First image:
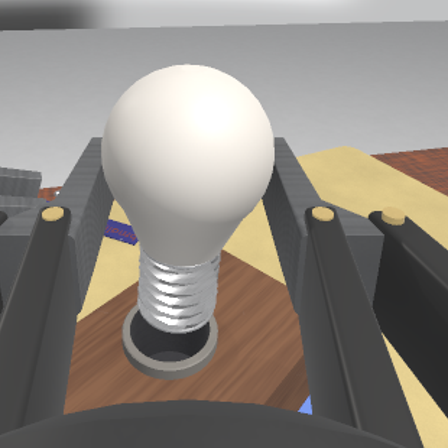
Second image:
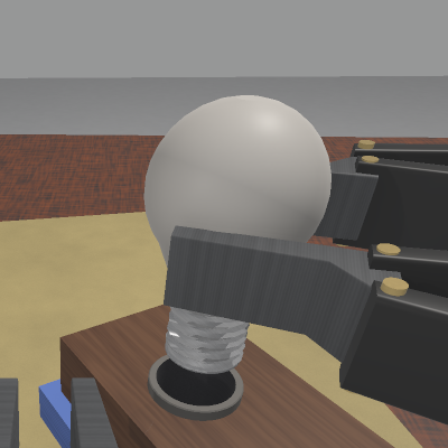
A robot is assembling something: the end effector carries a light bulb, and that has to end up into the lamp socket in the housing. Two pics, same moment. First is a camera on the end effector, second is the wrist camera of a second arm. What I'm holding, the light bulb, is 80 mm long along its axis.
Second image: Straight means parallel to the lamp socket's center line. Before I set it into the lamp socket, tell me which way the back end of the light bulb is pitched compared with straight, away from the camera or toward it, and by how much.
Away from the camera by 2°
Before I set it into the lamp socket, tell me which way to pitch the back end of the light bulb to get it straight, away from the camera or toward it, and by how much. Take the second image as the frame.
Toward the camera by 2°
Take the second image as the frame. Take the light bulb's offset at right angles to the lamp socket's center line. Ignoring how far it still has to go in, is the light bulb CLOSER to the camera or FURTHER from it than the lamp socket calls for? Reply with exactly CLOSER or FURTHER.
FURTHER
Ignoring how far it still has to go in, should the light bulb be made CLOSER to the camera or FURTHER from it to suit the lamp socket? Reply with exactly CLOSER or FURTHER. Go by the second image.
CLOSER
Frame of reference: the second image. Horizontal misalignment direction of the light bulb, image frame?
right
